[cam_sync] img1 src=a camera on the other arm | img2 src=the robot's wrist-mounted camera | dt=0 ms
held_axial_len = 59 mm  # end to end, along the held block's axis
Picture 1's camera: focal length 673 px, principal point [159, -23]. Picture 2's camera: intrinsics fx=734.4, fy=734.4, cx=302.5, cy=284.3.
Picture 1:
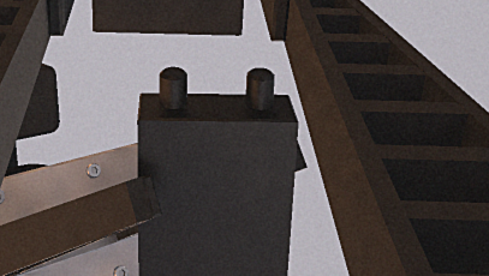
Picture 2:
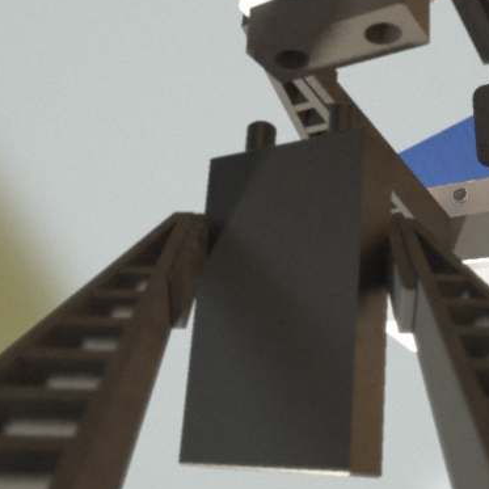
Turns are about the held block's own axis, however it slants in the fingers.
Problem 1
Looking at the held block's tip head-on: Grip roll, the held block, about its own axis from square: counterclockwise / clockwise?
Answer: Clockwise

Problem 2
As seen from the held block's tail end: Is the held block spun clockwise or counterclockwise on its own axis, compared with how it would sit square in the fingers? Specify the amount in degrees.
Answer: Counterclockwise, 31°

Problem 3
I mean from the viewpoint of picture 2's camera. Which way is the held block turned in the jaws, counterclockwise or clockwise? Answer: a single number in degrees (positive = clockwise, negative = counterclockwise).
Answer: -31
